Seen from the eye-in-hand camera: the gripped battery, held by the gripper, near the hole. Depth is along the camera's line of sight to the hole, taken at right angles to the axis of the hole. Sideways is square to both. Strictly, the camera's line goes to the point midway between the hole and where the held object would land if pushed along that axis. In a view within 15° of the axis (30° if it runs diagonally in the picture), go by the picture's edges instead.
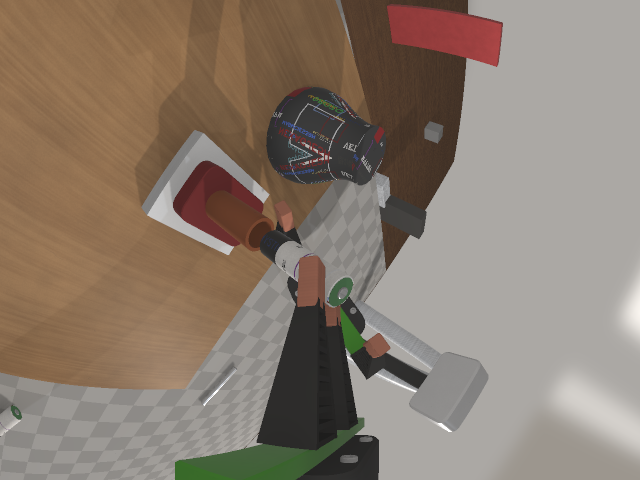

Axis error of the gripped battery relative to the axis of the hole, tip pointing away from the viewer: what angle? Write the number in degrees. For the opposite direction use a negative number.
+12.9

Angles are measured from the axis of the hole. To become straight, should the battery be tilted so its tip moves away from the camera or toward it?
It should be tilted so its tip moves toward the camera.

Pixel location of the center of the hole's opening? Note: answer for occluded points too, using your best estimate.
(260, 234)

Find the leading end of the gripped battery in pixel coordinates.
(271, 243)

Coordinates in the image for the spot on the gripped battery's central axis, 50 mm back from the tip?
(341, 292)

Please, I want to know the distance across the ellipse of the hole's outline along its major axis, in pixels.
30 px

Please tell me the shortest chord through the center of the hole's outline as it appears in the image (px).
19 px

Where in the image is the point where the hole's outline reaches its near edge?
(252, 229)

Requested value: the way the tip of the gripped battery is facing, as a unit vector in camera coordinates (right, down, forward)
[-0.66, -0.37, 0.66]

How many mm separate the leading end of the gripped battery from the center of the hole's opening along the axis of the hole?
10.2 mm

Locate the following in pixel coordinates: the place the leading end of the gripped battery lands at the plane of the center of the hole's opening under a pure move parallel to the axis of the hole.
(258, 234)
